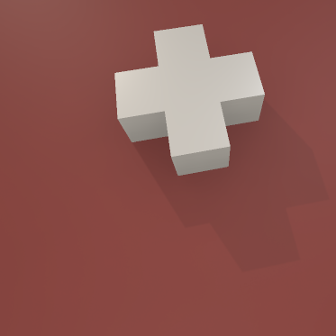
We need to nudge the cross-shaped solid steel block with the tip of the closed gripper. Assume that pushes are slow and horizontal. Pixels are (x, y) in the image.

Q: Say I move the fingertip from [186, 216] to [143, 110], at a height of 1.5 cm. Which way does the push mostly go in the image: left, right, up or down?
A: up

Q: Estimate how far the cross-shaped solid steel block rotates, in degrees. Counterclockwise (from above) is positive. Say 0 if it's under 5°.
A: -36
